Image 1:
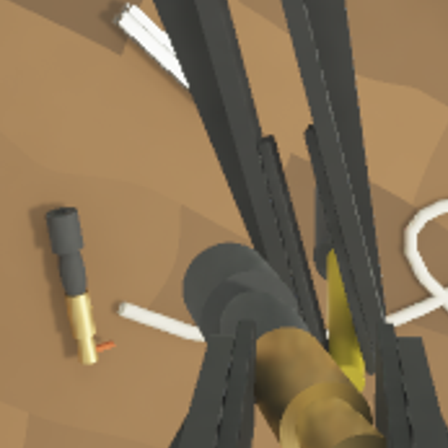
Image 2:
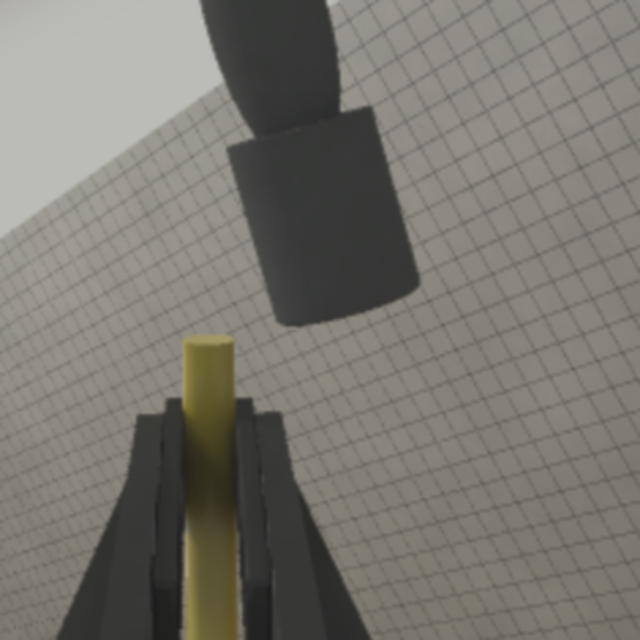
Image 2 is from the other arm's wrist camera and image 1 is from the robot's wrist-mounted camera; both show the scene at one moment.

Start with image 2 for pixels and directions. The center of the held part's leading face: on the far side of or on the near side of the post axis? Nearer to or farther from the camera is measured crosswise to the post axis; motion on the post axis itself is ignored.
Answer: near side

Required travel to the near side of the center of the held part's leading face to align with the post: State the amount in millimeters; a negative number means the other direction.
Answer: -22.2

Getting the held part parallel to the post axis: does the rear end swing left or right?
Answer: right

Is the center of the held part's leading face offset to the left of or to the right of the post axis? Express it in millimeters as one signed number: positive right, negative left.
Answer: 14.0

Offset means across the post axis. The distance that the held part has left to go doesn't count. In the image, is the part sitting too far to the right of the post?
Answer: Yes
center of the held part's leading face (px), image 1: (226, 286)
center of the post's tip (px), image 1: (346, 382)
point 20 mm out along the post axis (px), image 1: (349, 438)
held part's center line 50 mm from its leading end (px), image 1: (311, 406)
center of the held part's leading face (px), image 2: (348, 303)
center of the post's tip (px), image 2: (208, 339)
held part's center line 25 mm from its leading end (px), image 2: (272, 38)
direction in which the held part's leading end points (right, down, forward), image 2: [0.28, 0.96, 0.08]
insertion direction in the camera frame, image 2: [0.02, 0.99, 0.10]
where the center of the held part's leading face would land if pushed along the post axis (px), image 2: (349, 384)
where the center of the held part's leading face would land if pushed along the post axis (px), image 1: (230, 270)

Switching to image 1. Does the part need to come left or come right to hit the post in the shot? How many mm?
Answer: Right, 19.6 mm

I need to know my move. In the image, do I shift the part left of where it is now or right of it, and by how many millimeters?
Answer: Right of it, 19.6 mm

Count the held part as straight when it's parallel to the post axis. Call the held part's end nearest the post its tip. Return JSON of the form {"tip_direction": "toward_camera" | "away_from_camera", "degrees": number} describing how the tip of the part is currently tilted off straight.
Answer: {"tip_direction": "away_from_camera", "degrees": 4}
